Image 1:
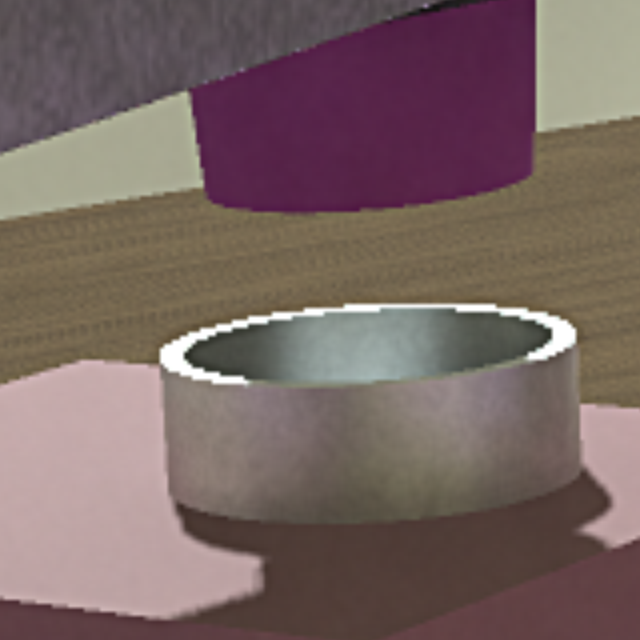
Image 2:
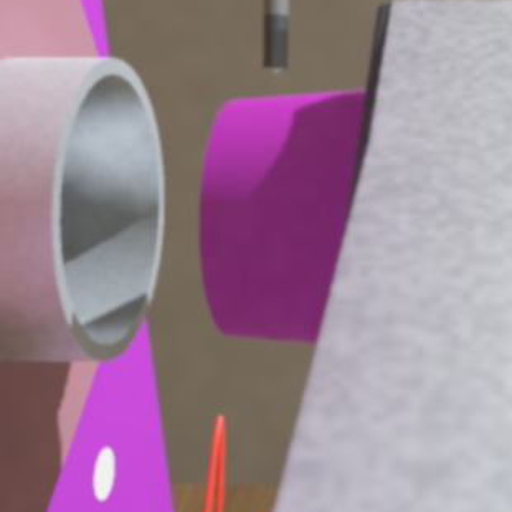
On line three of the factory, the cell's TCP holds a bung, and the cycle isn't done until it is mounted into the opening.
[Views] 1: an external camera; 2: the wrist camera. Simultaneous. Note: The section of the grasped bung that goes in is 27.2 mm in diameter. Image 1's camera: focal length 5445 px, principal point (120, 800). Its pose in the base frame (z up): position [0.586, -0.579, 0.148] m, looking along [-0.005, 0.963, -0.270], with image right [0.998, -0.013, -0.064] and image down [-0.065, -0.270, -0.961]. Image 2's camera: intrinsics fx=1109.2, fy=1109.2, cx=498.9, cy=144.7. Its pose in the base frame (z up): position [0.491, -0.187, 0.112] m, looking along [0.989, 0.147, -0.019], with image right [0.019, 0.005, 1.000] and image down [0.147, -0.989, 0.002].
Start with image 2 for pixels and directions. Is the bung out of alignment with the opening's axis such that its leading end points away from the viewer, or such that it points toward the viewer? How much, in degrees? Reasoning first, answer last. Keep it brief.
If it were straight, the bung would be seen about 76° from end-on
It's seen about 74° from end-on
Its tail end leans 76 - 74 = 2° toward the viewer, so its leading end points away from the viewer
=> away, 2°
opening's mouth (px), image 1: (367, 344)
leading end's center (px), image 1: (369, 181)
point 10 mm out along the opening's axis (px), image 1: (360, 212)
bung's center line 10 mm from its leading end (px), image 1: (359, 47)
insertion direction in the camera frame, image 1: [0.06, 0.96, 0.27]
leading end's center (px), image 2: (235, 217)
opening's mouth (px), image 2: (115, 208)
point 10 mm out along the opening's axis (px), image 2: (211, 208)
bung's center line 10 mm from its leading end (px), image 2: (330, 217)
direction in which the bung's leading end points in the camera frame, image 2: [-1.00, 0.00, 0.04]
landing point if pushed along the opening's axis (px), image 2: (117, 216)
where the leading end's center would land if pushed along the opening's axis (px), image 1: (378, 345)
